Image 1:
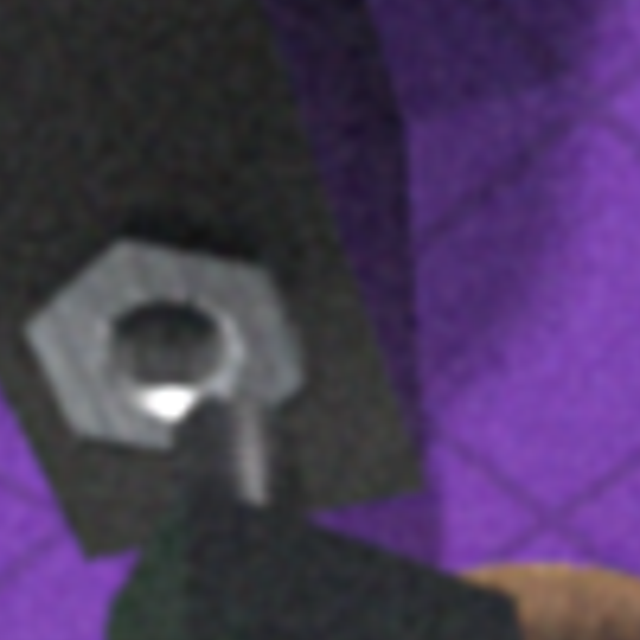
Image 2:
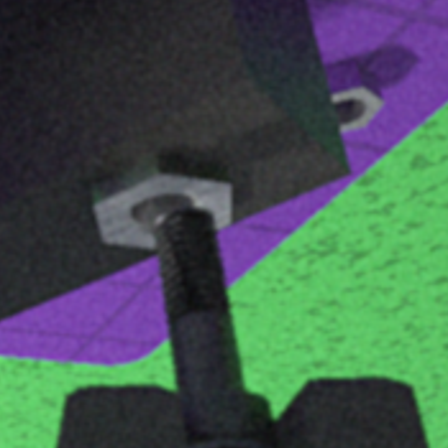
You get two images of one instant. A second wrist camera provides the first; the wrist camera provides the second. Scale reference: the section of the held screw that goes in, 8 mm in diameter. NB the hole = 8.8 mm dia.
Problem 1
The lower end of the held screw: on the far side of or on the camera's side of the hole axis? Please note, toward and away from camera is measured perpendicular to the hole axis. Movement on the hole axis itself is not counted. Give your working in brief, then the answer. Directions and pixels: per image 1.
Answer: Image 1: tip at [226, 429], hole at [167, 354]
Image 2: tip at [183, 221], hole at [164, 214]
Let g be the gap along the axis, d the offset away from image 1's camera, and s the offset to the right in image 1
s ≈ 4.4 mm
In image 1 it looks 4.9 mm out along the axis: 0.64 g + 0.77 d - 0.02 s = 4.9
In image 2 it looks 1.2 mm out along the axis: 0.86 g - 0.08 d - 0.5 s = 1.2
Solving: g = 4.2 mm, d = 3.0 mm
=> far side

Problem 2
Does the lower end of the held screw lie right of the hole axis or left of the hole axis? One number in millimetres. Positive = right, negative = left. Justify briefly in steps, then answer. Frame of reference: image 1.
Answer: Tip at [226, 429], hole at [167, 354]
Gap along the axis ≈ 4.2 mm
Pushed straight in, it lands at [227, 390]
Its miss has a component of 62.0 px right
Scale that way ≈ 14.22 px/mm
Offset = 62.0 / 14.22 = 4.4 mm
=> 4.4

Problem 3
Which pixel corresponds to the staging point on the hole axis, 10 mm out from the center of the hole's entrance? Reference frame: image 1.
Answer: [161, 449]

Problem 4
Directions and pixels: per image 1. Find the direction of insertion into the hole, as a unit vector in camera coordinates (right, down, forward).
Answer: [0.01, -0.74, 0.67]

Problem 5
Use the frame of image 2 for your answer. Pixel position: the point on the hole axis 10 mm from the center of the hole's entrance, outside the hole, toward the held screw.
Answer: [173, 281]

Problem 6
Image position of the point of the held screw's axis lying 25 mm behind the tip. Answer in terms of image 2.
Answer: [213, 409]

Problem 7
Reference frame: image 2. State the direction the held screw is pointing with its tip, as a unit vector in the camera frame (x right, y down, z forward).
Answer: [-0.03, -0.88, 0.47]

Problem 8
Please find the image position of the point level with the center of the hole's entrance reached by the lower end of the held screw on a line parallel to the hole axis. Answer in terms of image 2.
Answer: [179, 193]
